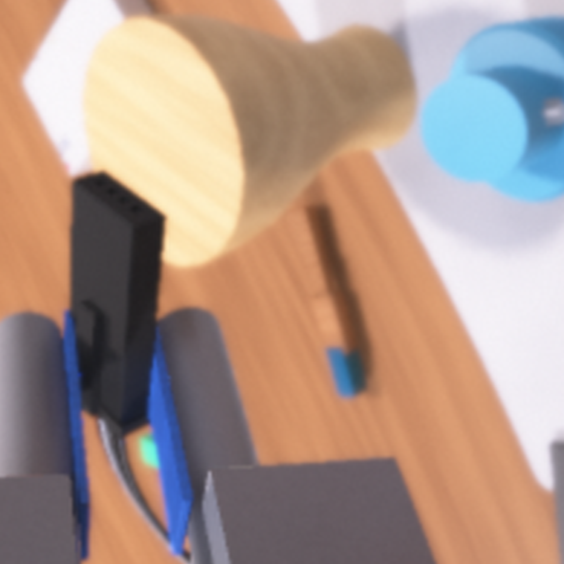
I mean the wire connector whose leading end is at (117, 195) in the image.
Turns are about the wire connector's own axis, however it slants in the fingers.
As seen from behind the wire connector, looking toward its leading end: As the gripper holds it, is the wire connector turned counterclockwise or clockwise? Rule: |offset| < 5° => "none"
Clockwise
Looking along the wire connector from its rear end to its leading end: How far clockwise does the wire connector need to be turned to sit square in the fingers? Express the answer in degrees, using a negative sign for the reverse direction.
-30
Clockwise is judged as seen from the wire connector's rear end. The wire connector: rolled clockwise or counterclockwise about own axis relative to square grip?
Clockwise
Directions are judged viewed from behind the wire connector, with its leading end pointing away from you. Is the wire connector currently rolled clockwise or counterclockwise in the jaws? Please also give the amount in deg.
Clockwise, 30°
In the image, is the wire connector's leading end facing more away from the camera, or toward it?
Toward
